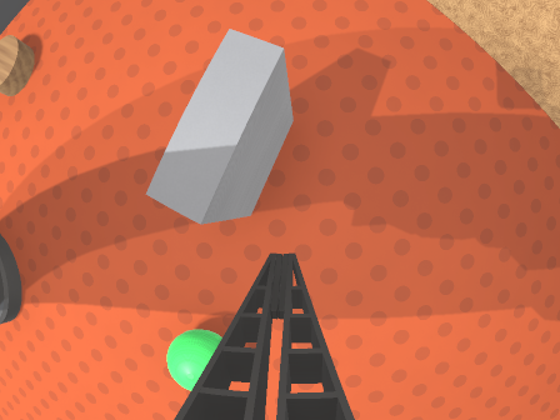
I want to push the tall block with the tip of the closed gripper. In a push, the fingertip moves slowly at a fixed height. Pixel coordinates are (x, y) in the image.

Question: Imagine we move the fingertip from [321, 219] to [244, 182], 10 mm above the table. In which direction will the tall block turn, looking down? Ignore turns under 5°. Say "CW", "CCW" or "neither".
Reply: CW
